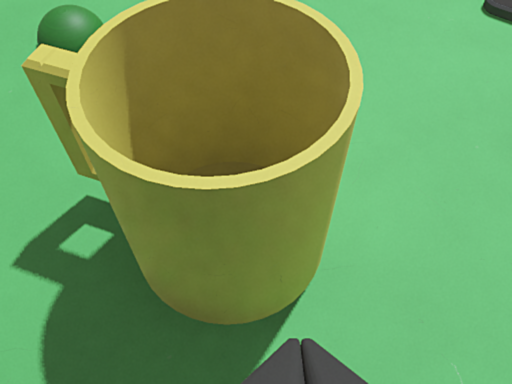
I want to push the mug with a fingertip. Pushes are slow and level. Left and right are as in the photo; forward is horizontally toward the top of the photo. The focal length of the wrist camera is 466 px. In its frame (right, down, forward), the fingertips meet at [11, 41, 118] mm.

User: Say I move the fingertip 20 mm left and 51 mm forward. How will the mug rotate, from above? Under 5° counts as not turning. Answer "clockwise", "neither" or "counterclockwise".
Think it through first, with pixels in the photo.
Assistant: The push goes from [299, 355] to [228, 190].
In the photo, it goes mostly up.
The center of mass is at [211, 177]. Projected to the push's height, it's at [206, 135].
The push's line passes through the center of mass.
Pushing up, through the center of mass, slides it with almost no turn.
Answer: neither
